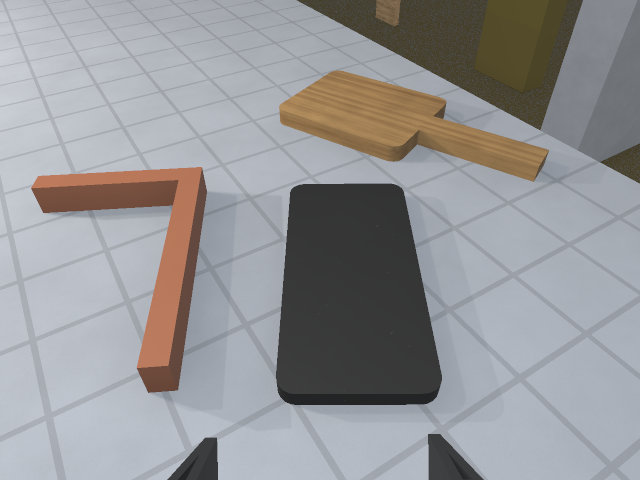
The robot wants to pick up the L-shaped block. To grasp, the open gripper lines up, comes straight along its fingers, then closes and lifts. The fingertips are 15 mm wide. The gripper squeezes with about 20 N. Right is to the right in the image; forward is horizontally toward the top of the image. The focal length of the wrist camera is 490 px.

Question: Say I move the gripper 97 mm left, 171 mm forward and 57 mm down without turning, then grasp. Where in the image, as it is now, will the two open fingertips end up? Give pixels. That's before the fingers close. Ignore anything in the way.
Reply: [121, 230] and [220, 229]

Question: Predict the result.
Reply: It's held firmly, and lifts cleanly.
